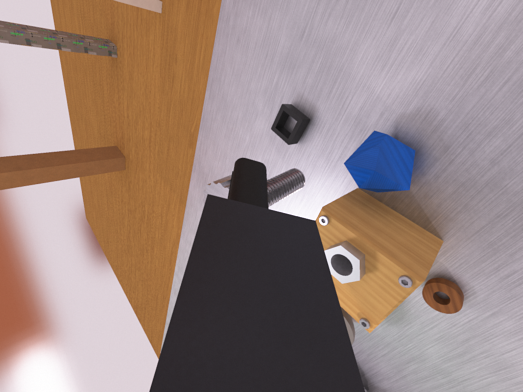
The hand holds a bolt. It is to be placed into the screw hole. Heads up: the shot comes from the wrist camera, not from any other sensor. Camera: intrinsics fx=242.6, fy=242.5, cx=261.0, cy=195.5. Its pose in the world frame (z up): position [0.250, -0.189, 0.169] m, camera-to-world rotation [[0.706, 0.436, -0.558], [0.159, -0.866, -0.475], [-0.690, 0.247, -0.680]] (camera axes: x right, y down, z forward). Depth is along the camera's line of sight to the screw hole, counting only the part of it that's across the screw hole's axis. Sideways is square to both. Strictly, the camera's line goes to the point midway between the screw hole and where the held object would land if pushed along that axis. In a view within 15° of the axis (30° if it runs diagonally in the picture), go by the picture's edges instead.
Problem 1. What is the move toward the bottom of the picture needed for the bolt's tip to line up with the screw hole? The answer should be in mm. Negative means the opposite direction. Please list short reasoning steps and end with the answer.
Tip at (296, 178), screw hole at (341, 264)
Gap along the axis ≈ 8.9 mm
Pushed straight in, it lands at (306, 175)
Its miss has a component of 94.8 px toward the top of the picture
Scale that way ≈ 1.85 px/mm
Offset = 94.8 / 1.85 = 51.2 mm
So: 51.2
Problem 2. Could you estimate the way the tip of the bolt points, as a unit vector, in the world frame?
[-0.02, 0.12, -0.99]
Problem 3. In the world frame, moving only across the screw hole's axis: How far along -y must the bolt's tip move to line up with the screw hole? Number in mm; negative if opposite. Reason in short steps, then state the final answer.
Move toward the bottom of the picture ≈ 51.1 mm, along [0.84, -0.54, 0.00]
Move to the far side ≈ 13.5 mm, along [-0.54, -0.84, 0.00]
y: 51.1 × -0.54 + 13.5 × -0.84 = -38.9 mm
So: 38.9
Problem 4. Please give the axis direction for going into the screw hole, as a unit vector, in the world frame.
[0.00, 0.00, -1.00]
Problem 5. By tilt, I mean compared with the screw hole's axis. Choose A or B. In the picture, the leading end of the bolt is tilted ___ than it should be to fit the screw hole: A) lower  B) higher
B
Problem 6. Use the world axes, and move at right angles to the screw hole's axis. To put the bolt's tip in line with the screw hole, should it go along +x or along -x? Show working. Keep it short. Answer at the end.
Move toward the bottom of the picture ≈ 51.1 mm, along [0.84, -0.54, 0.00]
Move to the far side ≈ 13.5 mm, along [-0.54, -0.84, 0.00]
x: 51.1 × 0.84 + 13.5 × -0.54 = 35.6 mm
So: +x
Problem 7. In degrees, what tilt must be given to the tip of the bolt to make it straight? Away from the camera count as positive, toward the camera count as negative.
+5°
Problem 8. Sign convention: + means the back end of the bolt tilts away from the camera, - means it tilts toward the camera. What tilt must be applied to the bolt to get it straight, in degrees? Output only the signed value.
-5
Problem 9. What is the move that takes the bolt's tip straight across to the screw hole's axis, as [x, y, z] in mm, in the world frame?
[35.7, -39.0, 0.0]
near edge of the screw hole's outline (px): (350, 261)
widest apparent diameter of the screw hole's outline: 26 px
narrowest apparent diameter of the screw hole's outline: 18 px
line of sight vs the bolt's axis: 42°
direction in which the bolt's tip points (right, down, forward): [0.69, -0.35, 0.63]
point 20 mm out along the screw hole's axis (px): (322, 282)
